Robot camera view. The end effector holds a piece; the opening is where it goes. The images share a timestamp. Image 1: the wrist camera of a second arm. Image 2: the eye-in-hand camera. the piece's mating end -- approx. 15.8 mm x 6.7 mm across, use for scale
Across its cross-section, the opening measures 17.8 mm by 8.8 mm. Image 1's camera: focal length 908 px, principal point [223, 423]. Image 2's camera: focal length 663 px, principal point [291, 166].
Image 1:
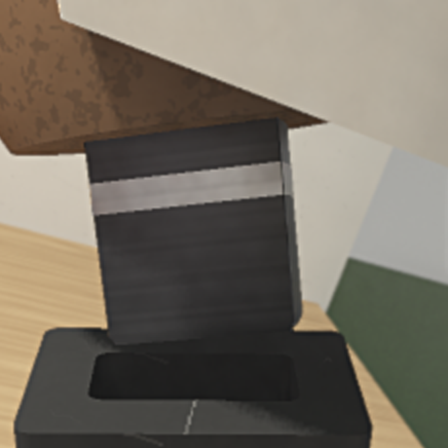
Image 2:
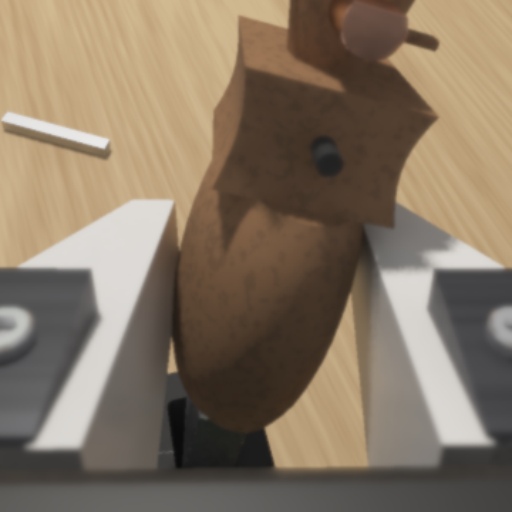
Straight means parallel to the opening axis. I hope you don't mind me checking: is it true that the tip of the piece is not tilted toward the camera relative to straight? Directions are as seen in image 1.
No
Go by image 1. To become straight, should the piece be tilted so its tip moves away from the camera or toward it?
It should be tilted so its tip moves away from the camera.
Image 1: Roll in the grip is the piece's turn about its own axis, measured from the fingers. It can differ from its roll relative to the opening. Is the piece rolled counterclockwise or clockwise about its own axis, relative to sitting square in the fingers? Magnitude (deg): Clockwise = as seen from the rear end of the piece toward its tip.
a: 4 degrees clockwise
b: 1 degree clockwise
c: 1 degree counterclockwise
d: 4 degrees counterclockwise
d
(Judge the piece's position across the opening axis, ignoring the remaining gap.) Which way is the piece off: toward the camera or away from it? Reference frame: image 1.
Away from the camera, 0.7 mm.
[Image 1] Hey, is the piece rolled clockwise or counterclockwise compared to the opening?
clockwise
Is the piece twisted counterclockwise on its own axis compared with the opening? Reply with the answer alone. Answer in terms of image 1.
no
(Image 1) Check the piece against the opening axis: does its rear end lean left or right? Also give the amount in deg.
left, 7 degrees
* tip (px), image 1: [208, 333]
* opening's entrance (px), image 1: [194, 375]
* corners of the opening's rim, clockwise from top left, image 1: [96, 352], [291, 354], [301, 401], [86, 399]
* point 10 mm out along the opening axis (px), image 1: [195, 267]
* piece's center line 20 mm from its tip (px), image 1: [182, 88]
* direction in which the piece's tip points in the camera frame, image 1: [0.10, 0.97, 0.21]
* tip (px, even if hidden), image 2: [206, 434]
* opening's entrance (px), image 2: [202, 443]
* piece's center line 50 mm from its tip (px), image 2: [306, 123]
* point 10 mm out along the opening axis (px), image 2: [197, 402]
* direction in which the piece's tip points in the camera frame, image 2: [-0.29, 0.88, 0.37]
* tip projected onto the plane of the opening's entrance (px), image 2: [207, 449]
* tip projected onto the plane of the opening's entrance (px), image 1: [208, 372]
